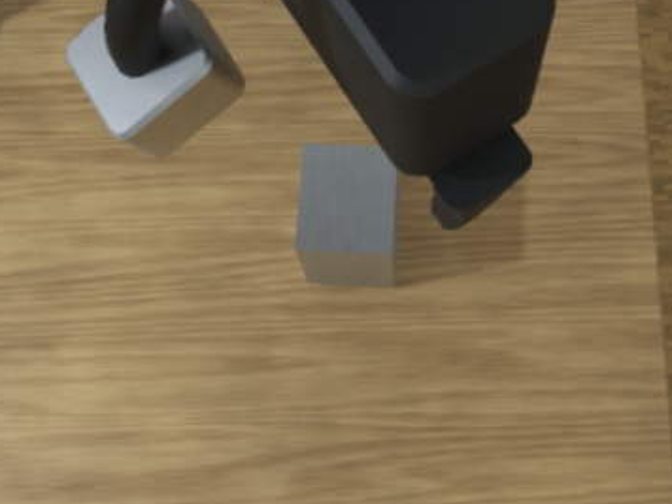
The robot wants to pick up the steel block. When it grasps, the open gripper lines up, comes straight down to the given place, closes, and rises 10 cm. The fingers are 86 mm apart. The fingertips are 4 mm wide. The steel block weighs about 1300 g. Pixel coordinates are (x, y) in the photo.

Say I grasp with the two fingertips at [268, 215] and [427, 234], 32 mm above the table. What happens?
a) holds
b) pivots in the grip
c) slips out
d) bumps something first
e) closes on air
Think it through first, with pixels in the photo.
Way in: clear.
The fingers overlap it by 29 mm from their tips.
Width at the pads: 48 mm
Once gripped, the pads press on it head-on.
Weight: about 1300 g
Center of mass: [351, 219], 4 mm horizontally from the middle of where it's gripped
The pads can hold that.
Answer: a
